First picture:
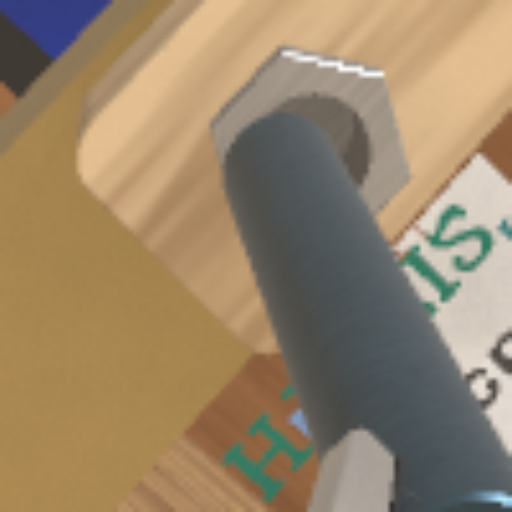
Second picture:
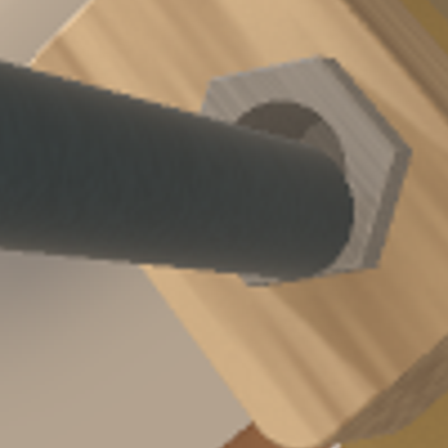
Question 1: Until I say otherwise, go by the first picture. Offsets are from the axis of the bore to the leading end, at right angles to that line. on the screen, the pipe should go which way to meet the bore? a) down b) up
b
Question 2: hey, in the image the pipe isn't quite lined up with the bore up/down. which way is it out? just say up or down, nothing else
down
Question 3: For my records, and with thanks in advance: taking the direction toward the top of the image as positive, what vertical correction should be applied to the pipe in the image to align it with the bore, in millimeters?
+1.9 mm
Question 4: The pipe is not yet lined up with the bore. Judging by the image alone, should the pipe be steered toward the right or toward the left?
Toward the right
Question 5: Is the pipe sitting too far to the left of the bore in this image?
Yes
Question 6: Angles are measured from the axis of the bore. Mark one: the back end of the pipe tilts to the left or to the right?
right
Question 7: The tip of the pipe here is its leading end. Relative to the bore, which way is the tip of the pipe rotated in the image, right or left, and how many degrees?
Left, 2 degrees
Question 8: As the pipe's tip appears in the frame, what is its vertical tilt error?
Tip tilted up
